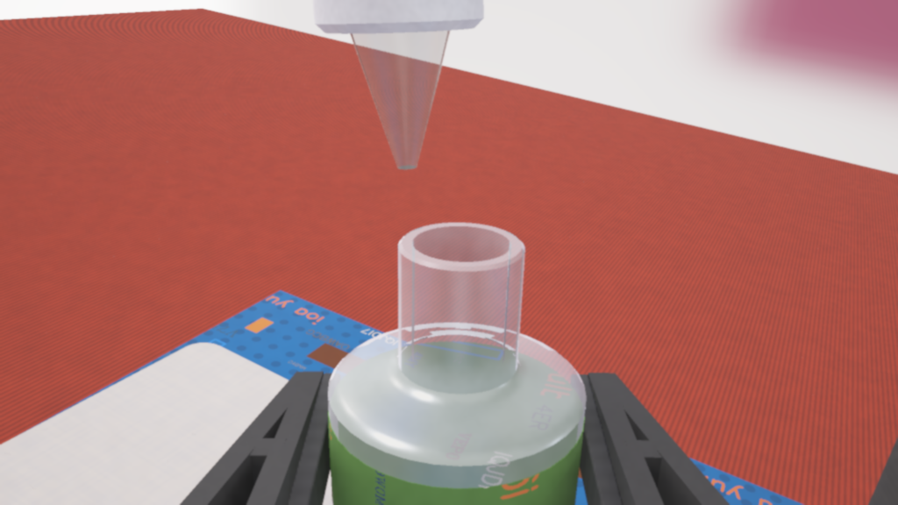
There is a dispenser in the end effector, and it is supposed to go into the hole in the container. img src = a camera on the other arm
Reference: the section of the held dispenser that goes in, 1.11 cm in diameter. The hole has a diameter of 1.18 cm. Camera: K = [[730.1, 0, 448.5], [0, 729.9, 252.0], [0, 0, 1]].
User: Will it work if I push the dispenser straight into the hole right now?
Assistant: Not yet. Swing the dispenser's rear end 3 deg right and 3 deg closer to the camera, pivoting on its tip. Shift the dispenser 6.6 mm right and 1.0 mm closer to the camera. Then slide it straight in.
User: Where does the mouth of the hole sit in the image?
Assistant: (461, 242)
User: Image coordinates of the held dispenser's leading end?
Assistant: (407, 167)
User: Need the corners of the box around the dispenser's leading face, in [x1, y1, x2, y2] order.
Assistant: [397, 165, 416, 169]
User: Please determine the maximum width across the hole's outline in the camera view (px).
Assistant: 98
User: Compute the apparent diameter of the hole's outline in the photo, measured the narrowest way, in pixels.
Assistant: 36
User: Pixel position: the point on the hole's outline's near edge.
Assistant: (463, 262)
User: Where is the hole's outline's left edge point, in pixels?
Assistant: (412, 242)
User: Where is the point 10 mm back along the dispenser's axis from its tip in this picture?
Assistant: (402, 79)
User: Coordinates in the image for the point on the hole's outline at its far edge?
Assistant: (460, 226)
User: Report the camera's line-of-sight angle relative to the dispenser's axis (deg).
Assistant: 78
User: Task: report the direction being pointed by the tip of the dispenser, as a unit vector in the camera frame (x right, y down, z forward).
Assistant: [0.03, 0.95, 0.32]
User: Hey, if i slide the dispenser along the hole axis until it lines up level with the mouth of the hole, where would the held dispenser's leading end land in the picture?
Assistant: (406, 238)
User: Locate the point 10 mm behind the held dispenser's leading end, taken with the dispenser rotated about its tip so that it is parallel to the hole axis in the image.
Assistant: (407, 79)
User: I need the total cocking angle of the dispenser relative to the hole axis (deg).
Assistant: 5
